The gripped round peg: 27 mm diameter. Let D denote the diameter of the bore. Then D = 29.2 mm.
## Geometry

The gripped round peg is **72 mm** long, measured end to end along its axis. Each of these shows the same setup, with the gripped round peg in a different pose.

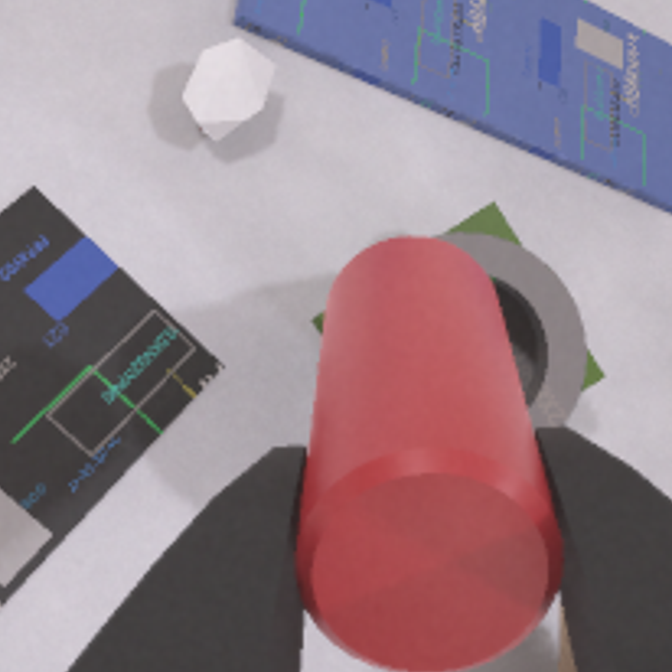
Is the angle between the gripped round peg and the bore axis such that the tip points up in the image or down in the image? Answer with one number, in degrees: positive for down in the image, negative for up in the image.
-21
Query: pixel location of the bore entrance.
[464, 355]
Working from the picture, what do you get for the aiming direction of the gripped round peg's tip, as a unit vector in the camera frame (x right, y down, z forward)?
[-0.06, -0.41, 0.91]

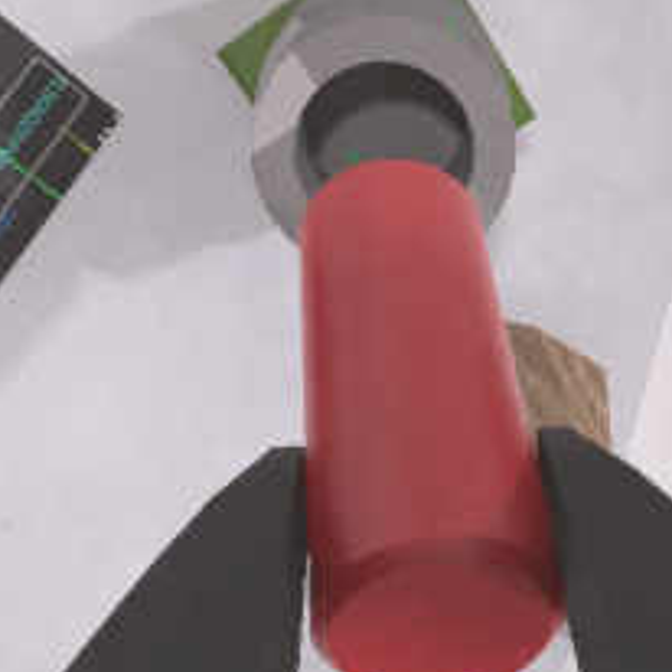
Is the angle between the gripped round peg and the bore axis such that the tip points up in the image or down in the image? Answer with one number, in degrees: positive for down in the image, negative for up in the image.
-18
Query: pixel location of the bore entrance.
[384, 154]
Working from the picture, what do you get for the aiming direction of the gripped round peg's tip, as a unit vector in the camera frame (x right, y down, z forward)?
[-0.12, -0.67, 0.73]
